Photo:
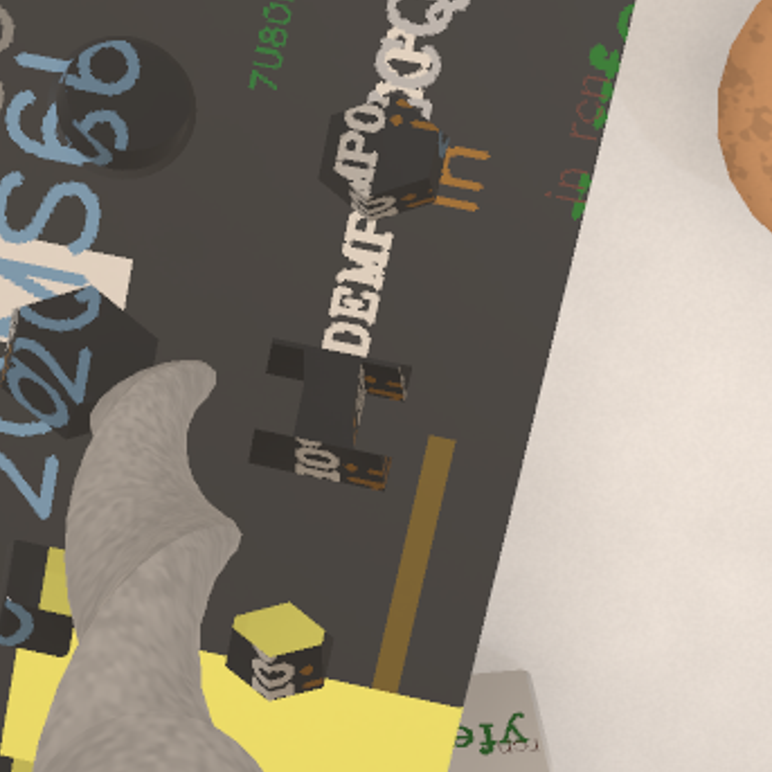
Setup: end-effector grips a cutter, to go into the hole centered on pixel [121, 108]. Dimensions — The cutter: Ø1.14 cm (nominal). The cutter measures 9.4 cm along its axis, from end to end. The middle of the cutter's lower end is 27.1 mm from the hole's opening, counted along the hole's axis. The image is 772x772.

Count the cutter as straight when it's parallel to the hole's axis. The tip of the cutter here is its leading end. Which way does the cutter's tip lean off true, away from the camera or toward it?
Away
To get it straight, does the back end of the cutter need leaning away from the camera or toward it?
Away from the camera
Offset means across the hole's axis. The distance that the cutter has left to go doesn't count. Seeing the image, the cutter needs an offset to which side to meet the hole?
The left
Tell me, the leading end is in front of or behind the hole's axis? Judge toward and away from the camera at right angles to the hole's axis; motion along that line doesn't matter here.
behind
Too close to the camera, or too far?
Too far.
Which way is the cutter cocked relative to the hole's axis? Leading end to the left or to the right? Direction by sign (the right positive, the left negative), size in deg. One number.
-3
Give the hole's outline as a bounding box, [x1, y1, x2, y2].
[54, 42, 189, 172]
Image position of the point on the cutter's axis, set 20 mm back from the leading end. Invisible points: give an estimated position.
[153, 504]
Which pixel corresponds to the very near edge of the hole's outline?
[138, 45]
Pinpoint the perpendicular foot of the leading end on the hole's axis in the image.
[79, 212]
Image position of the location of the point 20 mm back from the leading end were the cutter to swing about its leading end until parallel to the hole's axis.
[123, 553]
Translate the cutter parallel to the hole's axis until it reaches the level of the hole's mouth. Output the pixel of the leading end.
[179, 260]
